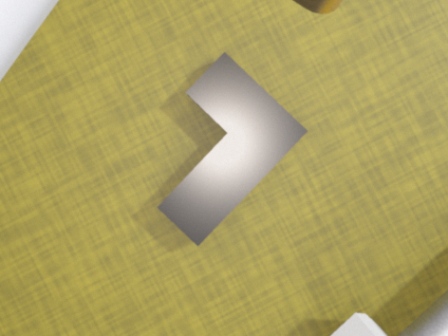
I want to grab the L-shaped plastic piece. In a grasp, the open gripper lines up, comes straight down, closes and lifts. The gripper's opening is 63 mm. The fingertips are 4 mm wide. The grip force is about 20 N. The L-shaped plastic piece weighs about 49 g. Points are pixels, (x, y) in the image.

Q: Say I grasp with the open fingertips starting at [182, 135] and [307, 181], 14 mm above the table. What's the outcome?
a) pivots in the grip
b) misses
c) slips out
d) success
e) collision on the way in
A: d
